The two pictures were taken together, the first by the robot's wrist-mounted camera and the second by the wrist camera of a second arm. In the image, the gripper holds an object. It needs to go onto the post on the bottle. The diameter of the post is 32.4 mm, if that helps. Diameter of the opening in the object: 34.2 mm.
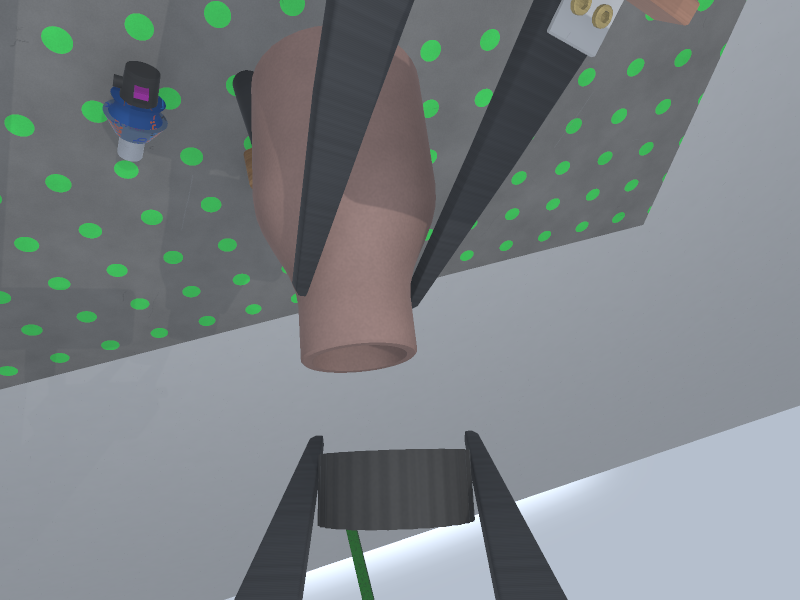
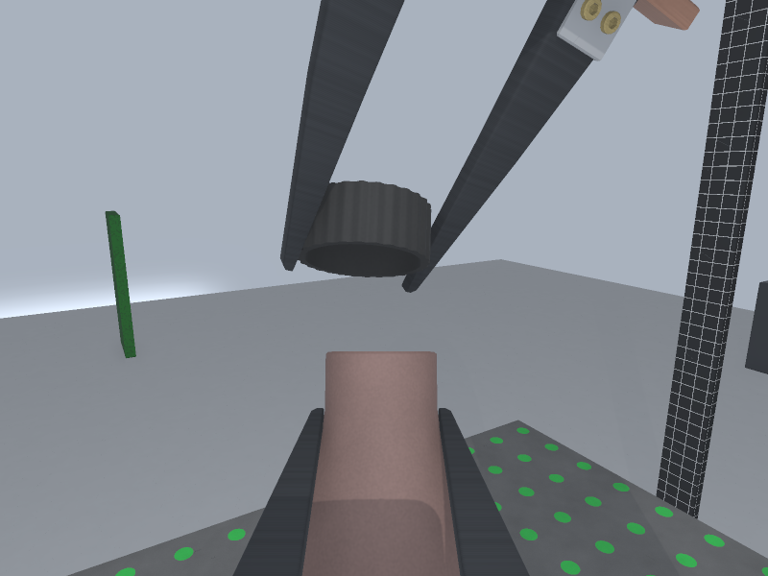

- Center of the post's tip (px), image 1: [359, 359]
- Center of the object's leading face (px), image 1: [394, 452]
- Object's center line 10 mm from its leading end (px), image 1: [395, 493]
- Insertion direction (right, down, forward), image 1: [-0.11, -0.93, 0.35]
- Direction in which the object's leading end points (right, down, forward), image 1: [-0.03, -0.95, 0.32]
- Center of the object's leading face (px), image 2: [363, 261]
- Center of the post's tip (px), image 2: [381, 351]
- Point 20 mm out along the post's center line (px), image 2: [381, 284]
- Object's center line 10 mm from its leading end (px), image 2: [364, 229]
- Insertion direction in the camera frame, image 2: [0.00, 0.99, -0.14]
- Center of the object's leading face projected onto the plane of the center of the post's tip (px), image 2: [362, 351]
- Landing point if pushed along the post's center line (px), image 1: [384, 355]
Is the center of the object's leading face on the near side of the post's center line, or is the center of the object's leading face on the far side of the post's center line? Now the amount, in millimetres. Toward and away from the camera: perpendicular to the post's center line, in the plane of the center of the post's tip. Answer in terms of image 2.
Near side, 4 mm
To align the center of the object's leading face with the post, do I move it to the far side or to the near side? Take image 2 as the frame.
Far side
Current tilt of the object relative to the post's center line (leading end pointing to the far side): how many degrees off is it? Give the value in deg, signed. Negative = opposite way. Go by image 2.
-4
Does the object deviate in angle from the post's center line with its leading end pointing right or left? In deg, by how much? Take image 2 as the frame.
Left, 3°
